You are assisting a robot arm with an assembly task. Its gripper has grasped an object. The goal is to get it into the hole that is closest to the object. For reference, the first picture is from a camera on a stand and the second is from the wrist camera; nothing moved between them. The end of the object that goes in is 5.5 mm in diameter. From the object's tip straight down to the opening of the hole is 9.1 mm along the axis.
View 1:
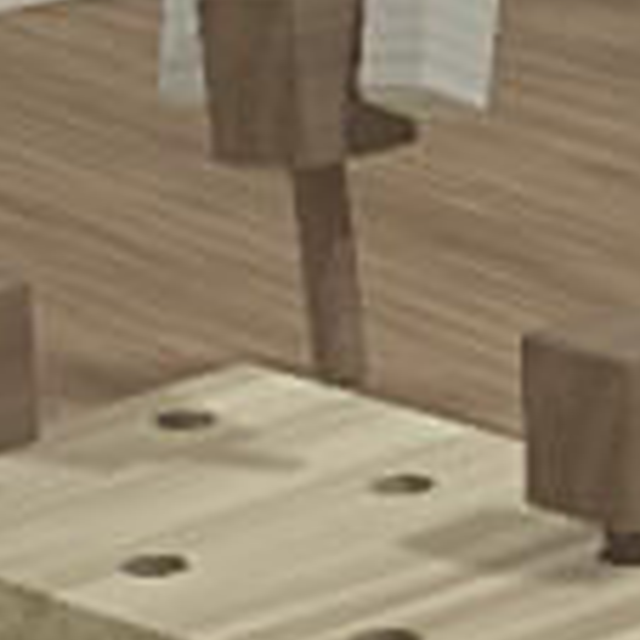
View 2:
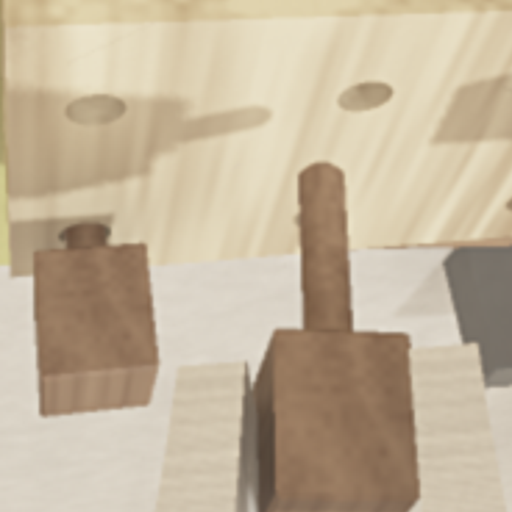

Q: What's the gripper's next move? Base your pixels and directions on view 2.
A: Swing the object's back end 7° to the right and 4° further from the camera, pivoting on its leading end. Shift the object 6.8 mm to the right and 1.2 mm further from the camera. Then guide it straight in.
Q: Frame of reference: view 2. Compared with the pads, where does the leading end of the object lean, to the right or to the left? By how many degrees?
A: 0°
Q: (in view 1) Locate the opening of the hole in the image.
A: [400, 485]
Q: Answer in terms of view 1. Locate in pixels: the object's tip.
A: [342, 384]
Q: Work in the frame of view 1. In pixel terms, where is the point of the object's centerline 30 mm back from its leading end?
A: [308, 80]
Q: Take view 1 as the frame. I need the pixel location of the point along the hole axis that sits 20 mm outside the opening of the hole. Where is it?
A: [393, 287]
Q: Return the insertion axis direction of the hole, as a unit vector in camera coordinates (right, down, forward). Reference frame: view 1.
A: [0.03, 0.96, 0.29]
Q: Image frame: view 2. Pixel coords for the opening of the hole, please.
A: [365, 96]
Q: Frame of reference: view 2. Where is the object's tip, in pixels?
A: [321, 170]
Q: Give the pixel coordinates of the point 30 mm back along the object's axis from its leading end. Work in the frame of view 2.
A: [332, 422]
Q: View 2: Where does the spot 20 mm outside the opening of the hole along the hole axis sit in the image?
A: [398, 247]
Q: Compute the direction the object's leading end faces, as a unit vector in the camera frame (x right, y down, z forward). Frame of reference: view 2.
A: [-0.05, -0.82, 0.57]
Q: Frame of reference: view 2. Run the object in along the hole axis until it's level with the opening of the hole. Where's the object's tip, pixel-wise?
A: [308, 103]
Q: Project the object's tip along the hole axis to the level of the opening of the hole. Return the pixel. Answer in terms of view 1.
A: [346, 472]
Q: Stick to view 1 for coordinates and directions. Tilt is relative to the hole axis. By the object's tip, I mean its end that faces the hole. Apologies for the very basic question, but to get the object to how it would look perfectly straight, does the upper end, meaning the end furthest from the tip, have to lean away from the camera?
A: No
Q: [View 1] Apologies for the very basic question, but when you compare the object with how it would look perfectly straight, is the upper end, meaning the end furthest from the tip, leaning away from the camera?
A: Yes
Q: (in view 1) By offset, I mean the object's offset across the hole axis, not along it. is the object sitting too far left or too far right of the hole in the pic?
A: too far left
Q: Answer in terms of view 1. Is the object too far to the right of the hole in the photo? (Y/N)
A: N
